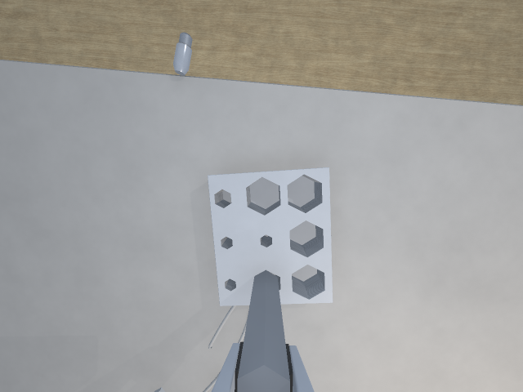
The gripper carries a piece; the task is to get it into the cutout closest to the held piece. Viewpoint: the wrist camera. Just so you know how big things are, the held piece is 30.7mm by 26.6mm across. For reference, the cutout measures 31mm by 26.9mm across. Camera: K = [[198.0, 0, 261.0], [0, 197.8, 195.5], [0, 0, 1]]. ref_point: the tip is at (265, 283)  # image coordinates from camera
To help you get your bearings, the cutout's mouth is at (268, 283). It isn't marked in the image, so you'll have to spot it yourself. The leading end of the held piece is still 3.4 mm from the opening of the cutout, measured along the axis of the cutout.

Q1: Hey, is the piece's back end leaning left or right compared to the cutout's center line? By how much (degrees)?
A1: right, 1°
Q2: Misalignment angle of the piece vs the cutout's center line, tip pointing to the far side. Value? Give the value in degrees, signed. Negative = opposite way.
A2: 7
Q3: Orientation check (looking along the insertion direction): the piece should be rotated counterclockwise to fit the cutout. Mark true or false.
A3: True
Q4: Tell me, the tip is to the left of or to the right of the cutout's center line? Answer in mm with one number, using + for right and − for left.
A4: -3.7
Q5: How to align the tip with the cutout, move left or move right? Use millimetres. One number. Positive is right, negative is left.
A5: 3.7
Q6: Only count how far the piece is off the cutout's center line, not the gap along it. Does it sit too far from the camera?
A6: No.
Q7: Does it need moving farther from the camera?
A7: Yes.
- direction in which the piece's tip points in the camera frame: [0.03, 0.00, 1.00]
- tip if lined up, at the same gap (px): (268, 285)
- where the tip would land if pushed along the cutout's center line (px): (265, 281)
